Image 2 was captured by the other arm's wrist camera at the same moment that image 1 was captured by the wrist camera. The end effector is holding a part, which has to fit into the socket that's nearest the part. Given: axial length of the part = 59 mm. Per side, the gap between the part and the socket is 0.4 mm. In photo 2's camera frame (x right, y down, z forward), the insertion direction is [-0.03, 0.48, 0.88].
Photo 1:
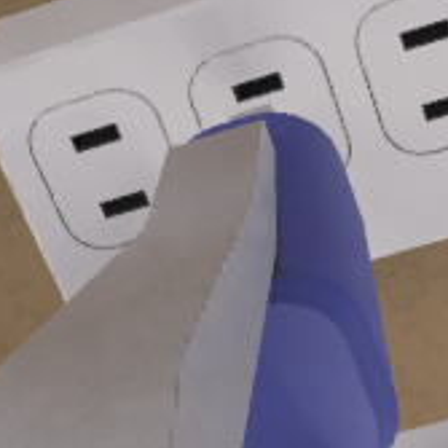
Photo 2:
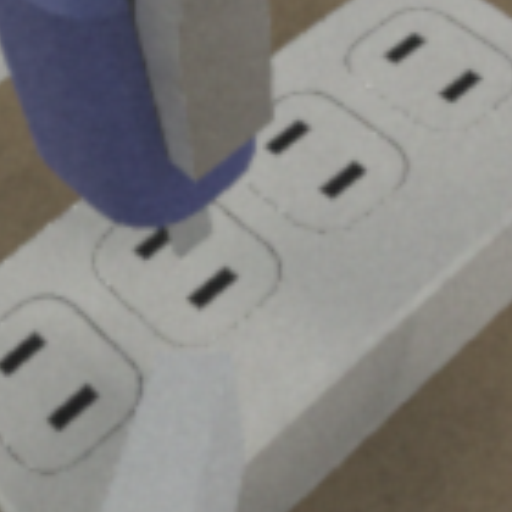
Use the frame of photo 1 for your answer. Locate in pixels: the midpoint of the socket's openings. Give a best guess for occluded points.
(270, 122)
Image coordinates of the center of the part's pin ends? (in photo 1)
(264, 149)
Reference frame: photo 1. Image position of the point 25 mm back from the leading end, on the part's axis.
(268, 236)
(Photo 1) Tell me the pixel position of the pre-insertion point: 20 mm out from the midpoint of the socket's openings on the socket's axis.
(272, 180)
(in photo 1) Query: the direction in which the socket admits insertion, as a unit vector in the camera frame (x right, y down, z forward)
[0.01, -0.39, 0.92]
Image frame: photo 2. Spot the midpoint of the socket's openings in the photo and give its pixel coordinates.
(185, 263)
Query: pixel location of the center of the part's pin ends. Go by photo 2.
(164, 219)
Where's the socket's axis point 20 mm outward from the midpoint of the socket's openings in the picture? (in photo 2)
(163, 182)
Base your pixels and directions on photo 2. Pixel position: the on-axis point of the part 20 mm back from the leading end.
(142, 130)
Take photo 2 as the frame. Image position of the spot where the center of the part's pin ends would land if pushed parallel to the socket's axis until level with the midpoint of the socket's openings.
(177, 262)
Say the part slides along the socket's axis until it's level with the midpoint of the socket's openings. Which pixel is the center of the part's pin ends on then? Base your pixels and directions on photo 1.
(264, 118)
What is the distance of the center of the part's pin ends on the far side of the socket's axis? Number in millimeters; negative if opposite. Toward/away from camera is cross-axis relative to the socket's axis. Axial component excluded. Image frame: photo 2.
0.6
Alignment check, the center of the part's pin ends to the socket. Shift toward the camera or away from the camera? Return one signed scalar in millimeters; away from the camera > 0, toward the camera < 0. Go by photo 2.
-0.6
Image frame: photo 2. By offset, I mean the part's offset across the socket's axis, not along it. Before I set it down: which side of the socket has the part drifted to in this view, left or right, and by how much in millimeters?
Left, 1.1 millimeters
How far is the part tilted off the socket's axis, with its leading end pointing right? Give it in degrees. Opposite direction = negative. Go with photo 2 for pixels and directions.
-1
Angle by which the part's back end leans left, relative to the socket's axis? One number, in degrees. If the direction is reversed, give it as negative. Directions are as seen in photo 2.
-1
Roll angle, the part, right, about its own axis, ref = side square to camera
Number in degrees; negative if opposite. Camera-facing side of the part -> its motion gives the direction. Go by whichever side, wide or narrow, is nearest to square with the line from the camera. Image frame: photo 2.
29
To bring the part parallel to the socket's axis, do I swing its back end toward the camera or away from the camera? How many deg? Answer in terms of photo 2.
1 degree away
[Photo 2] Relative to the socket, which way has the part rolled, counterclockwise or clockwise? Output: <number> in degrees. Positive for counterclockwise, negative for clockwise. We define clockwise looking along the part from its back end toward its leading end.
0
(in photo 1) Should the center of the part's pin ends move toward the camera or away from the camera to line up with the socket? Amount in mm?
0.8 mm away
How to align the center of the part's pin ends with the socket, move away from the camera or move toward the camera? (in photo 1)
away
